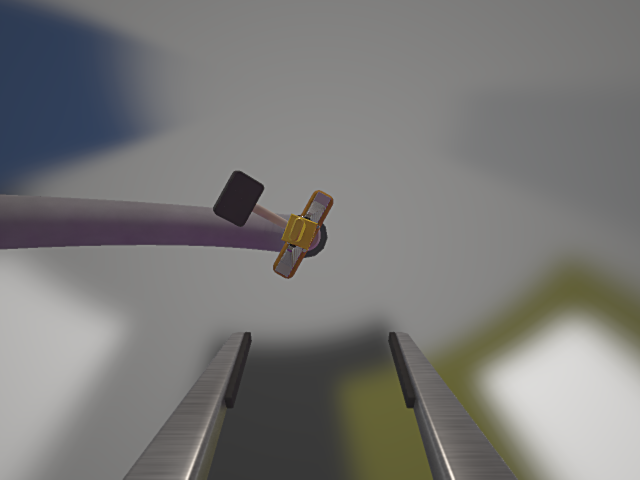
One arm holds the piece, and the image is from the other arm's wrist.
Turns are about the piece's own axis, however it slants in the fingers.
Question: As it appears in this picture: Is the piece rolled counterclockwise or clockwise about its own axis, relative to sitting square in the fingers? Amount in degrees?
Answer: counterclockwise, 8°
